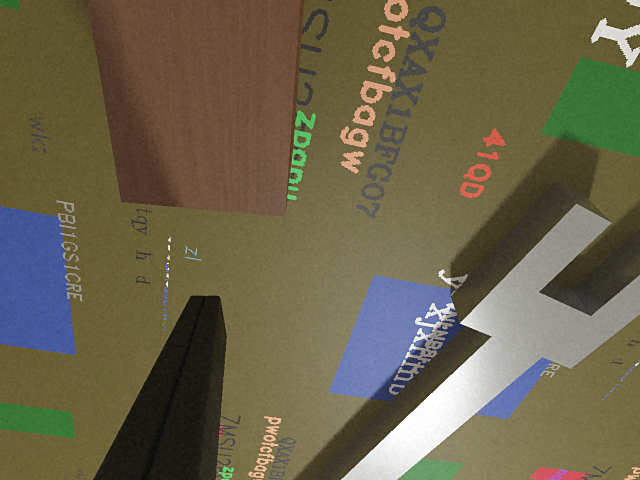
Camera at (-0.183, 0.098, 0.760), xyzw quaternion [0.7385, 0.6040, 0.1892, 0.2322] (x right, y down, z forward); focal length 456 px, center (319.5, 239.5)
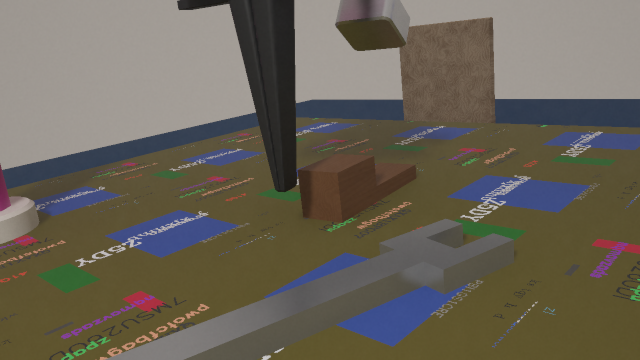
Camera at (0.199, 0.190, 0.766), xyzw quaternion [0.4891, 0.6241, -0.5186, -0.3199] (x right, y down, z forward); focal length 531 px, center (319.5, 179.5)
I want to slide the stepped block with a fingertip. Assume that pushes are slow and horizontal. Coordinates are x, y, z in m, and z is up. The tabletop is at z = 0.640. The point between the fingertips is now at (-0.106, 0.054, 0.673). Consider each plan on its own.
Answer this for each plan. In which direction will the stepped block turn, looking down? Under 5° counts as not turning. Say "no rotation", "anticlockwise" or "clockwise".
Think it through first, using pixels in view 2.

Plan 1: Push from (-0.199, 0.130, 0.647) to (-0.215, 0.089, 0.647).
Center of mass: (352, 184)
Path: (426, 185) to (378, 180)
Looking along the push, its line passes 0.037 m right of the center of mass.
Pushing on the right turns it counterclockwise.
Answer: anticlockwise

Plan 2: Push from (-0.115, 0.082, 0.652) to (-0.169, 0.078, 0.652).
Center of mass: (352, 184)
Path: (335, 216) to (350, 191)
The line of the push goes through the center of mass.
That leaves almost no lever to turn it.
Answer: no rotation

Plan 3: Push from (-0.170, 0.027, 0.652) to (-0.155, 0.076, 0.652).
Center of mass: (352, 184)
Path: (289, 190) to (343, 196)
Looking along the push, its line passes 0.024 m right of the center of mass.
Pushing on the right turns it counterclockwise.
Answer: anticlockwise

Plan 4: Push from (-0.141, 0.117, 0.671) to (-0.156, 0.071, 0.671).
Center of mass: (352, 184)
Path: (393, 176) to (334, 172)
Looking along the push, its line passes 0.024 m left of the center of mass.
Pushing on the left turns it clockwise.
Answer: clockwise

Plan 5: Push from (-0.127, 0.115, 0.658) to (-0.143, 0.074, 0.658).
Center of mass: (352, 184)
Path: (387, 201) to (335, 194)
Looking along the push, its line passes 0.035 m left of the center of mass.
Pushing on the left turns it clockwise.
Answer: clockwise

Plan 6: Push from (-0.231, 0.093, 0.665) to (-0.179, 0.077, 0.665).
Center of mass: (352, 184)
Path: (386, 154) to (351, 170)
The line of the push goes through the center of mass.
That leaves almost no lever to turn it.
Answer: no rotation

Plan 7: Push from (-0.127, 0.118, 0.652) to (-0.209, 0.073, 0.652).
Center of mass: (352, 184)
Path: (392, 209) to (357, 176)
Looking along the push, its line passes 0.011 m right of the center of mass.
Pushing on the right turns it counterclockwise.
Answer: anticlockwise

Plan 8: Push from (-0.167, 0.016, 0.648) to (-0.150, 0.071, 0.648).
Center of mass: (352, 184)
Path: (275, 196) to (335, 203)
Looking along the push, its line passes 0.030 m right of the center of mass.
Pushing on the right turns it counterclockwise.
Answer: anticlockwise
